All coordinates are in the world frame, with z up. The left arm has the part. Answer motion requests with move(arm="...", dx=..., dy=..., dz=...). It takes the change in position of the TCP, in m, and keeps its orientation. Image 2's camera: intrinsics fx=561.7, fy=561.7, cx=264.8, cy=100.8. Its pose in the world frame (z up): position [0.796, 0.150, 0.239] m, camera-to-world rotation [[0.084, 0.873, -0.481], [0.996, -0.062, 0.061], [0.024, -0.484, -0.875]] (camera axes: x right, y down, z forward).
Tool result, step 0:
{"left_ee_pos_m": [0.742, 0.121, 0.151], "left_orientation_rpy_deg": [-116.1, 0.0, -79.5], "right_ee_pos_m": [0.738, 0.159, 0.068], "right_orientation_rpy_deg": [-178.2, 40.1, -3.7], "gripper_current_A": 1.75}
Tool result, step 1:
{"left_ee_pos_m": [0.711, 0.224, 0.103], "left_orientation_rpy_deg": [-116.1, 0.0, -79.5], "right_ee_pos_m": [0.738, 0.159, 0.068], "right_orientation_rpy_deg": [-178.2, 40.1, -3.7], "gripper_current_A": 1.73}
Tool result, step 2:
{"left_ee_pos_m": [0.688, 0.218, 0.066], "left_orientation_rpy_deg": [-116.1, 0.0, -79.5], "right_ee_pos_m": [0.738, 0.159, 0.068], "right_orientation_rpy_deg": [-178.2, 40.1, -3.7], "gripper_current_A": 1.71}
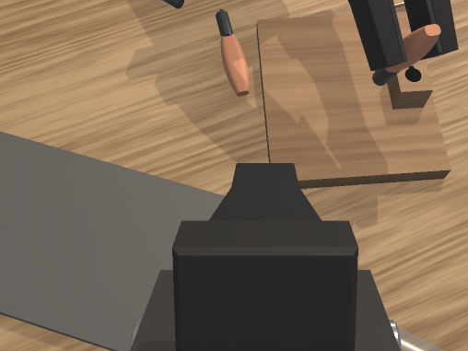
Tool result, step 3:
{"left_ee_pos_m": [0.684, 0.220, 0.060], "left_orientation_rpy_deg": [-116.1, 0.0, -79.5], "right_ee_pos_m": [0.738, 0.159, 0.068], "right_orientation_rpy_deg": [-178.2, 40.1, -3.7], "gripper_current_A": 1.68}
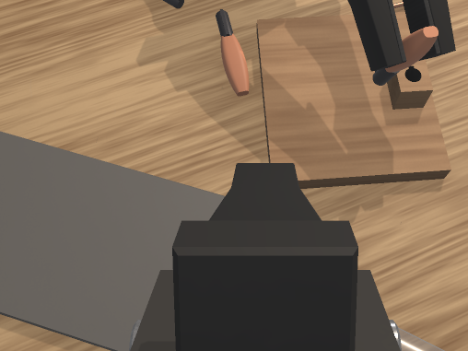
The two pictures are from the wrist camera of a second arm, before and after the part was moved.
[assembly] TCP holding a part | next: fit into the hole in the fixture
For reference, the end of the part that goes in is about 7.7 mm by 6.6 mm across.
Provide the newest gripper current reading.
1.68 A

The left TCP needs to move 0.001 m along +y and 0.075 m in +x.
move(arm="left", dx=0.075, dy=0.001, dz=0.000)
